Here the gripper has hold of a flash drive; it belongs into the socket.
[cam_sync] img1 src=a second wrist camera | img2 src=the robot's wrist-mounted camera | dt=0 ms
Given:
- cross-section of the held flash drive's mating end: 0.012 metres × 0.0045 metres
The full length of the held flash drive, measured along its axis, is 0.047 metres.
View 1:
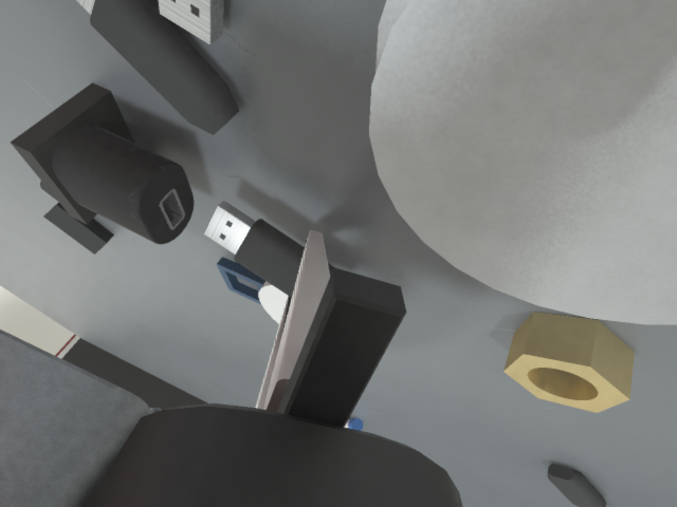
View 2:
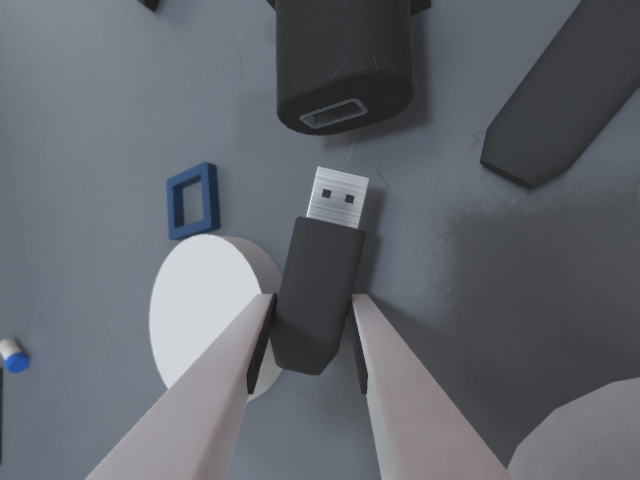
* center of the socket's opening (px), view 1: (172, 210)
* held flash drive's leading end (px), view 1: (213, 217)
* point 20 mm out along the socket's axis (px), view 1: (227, 236)
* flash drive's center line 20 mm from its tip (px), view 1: (267, 253)
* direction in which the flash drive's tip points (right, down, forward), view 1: [-0.83, -0.56, -0.08]
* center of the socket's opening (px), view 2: (332, 114)
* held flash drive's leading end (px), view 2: (343, 173)
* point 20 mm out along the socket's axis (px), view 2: (335, 202)
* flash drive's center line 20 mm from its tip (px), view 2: (323, 257)
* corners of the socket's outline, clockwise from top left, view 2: (302, 117), (353, 100), (363, 111), (315, 126)
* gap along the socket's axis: 12.4 mm
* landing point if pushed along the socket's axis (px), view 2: (341, 121)
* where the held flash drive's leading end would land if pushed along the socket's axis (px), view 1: (180, 201)

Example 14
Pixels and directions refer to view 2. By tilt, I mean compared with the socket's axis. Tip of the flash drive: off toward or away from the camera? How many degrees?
Toward, 7°

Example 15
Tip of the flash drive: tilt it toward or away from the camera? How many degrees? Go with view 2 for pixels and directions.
Away, 7°

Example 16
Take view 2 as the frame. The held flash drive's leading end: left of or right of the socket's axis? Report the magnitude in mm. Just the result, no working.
2.0 mm right

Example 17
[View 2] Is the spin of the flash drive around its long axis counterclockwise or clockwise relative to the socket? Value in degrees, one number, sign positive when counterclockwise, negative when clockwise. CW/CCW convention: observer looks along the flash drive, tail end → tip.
-31

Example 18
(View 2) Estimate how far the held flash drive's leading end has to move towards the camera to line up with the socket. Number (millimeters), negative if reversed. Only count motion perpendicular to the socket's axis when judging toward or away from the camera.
3.2

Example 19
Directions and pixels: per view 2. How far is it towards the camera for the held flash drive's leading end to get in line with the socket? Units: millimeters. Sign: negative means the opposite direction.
3.2

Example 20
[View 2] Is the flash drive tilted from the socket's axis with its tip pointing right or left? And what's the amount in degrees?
15° right

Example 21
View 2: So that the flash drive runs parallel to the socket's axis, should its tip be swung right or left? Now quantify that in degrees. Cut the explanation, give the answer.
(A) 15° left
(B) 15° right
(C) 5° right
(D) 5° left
A

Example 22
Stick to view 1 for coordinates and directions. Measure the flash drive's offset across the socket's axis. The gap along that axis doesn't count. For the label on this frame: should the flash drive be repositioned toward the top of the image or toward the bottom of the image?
Bottom

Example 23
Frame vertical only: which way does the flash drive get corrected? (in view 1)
Toward the bottom
